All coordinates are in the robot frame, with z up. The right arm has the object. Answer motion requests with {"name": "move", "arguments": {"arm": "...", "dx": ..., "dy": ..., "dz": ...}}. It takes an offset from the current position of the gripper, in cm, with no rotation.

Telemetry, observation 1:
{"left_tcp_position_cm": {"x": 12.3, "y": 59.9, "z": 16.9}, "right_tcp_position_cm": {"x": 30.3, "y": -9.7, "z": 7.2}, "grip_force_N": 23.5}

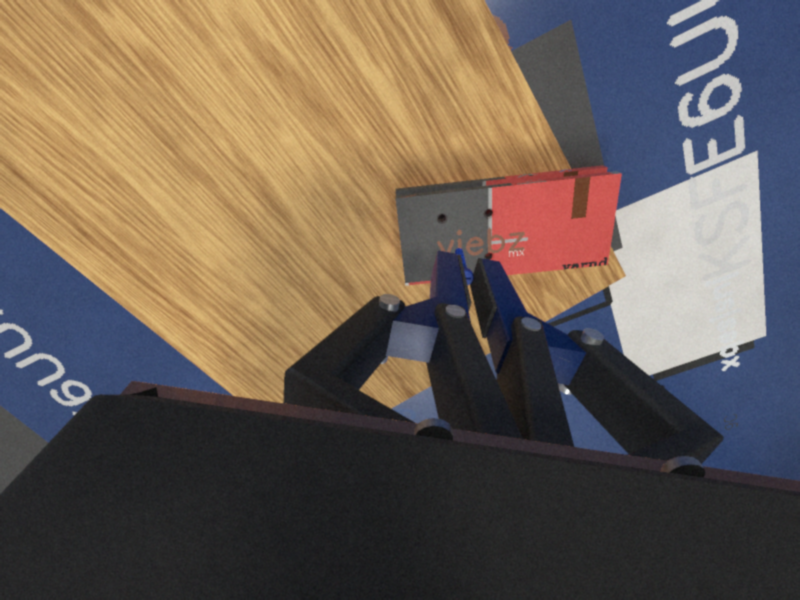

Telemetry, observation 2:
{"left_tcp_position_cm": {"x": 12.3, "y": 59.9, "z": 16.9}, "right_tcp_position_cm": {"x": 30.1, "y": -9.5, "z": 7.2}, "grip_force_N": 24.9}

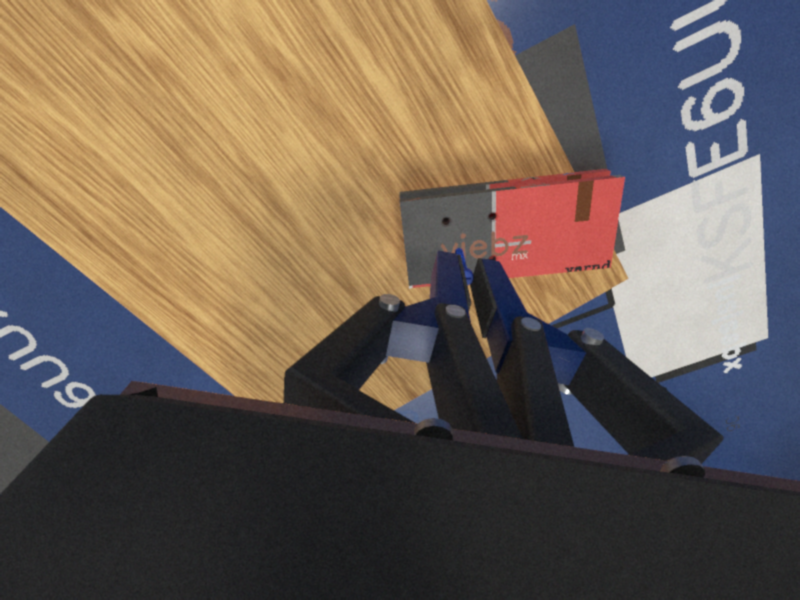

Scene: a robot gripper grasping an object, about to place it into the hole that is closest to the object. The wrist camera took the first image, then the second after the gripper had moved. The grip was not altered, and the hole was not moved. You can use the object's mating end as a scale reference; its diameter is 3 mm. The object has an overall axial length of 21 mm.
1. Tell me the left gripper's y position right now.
59.9
